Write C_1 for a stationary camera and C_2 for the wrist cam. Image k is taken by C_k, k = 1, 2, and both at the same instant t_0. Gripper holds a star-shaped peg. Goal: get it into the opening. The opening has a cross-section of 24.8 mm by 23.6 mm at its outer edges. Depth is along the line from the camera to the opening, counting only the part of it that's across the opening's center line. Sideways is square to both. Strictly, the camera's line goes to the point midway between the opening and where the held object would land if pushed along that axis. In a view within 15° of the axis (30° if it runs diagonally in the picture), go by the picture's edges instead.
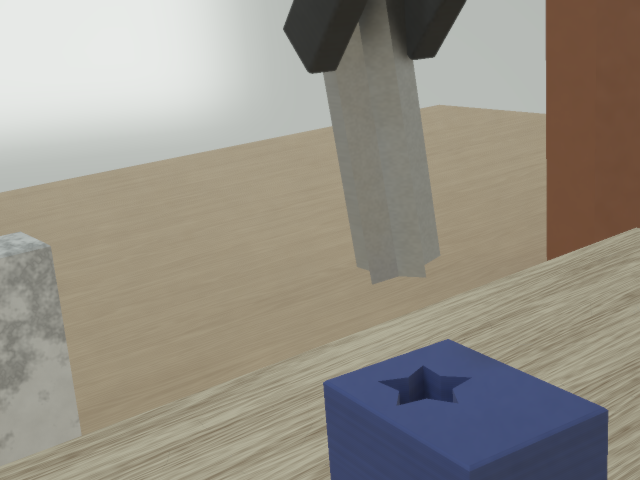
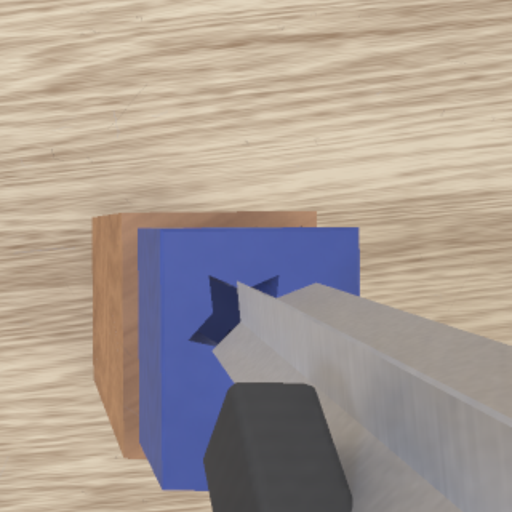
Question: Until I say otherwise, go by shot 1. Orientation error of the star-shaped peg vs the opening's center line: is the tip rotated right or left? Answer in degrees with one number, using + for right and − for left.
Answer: 5
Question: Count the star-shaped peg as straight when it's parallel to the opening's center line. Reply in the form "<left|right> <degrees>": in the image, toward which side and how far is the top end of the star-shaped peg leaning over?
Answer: left 5
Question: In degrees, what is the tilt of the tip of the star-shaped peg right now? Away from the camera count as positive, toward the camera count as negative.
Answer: +5°
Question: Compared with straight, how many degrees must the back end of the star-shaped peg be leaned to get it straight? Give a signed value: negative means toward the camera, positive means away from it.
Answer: +5°
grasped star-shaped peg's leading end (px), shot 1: (398, 266)
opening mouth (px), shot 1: (425, 386)
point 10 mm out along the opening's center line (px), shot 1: (423, 350)
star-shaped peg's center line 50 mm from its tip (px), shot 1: (367, 67)
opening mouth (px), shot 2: (244, 322)
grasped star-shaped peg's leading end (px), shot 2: (275, 333)
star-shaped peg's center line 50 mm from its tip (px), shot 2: (385, 414)
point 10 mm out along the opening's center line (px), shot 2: (259, 329)
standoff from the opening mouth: 32.9 mm
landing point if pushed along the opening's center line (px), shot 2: (223, 310)
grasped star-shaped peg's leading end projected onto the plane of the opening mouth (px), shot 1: (404, 387)
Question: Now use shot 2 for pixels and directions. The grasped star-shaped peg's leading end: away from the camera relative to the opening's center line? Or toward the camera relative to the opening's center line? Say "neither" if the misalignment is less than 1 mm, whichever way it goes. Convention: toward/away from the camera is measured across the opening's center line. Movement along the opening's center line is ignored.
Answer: toward
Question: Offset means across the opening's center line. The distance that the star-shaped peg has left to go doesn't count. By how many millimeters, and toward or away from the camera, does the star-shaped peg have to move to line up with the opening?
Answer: 5.2 mm away from the camera.
